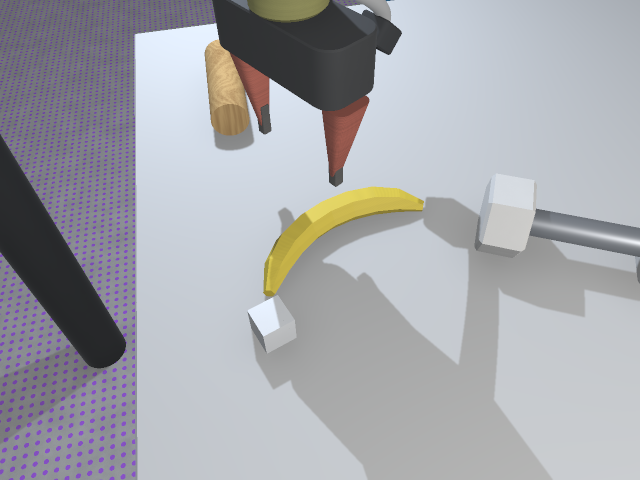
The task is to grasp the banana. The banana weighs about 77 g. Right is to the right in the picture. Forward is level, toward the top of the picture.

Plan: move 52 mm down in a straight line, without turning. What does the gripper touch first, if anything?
The banana
